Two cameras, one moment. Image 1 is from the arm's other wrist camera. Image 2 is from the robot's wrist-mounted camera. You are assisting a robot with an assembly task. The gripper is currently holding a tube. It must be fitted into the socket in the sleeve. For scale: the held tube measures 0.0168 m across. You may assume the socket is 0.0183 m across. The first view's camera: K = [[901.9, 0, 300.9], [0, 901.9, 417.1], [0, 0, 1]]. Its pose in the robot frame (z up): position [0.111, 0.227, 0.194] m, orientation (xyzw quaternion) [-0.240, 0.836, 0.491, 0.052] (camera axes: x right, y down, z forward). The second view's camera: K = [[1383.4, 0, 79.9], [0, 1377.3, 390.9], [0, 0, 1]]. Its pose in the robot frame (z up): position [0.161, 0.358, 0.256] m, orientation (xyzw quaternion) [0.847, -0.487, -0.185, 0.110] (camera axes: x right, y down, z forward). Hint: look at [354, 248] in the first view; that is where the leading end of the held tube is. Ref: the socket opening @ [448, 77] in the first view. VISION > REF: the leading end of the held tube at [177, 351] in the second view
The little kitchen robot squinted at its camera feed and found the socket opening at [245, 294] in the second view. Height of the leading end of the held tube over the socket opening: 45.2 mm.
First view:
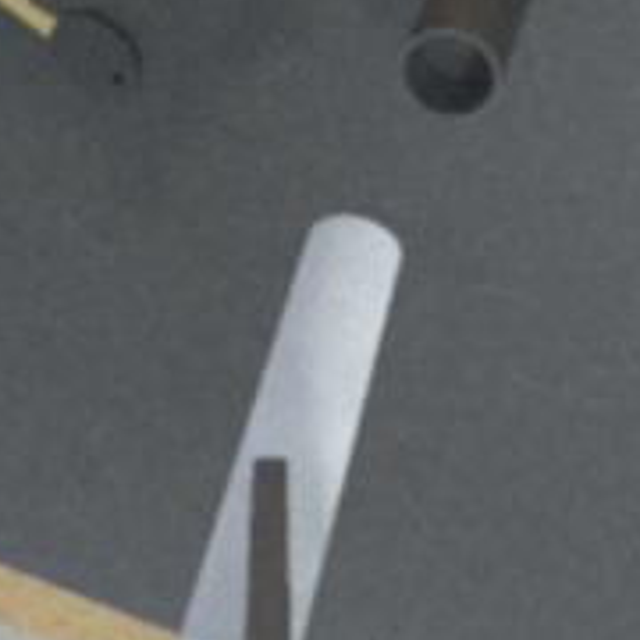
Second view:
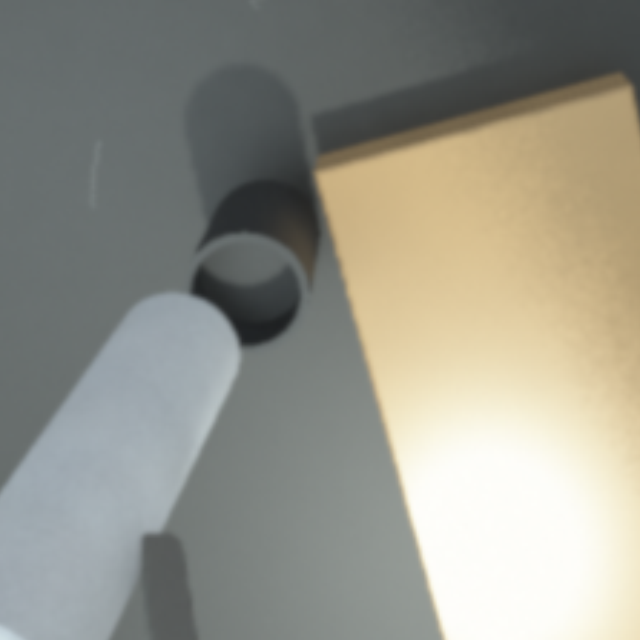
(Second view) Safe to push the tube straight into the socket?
No. Tilt the tube's tail end 4° right and 5° towards the camera, pivoting on its tip. Move the tube 6.4 mm right and 4.4 mm away from the camera. Then slide it straight in.
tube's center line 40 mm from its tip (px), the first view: [298, 441]
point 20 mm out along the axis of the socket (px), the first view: [422, 141]
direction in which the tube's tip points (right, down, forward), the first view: [0.25, -0.86, 0.45]
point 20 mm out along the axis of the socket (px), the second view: [232, 334]
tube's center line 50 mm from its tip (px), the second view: [64, 542]
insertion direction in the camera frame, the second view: [0.21, -0.37, 0.91]
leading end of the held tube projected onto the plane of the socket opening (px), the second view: [216, 257]
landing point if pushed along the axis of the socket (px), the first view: [418, 94]
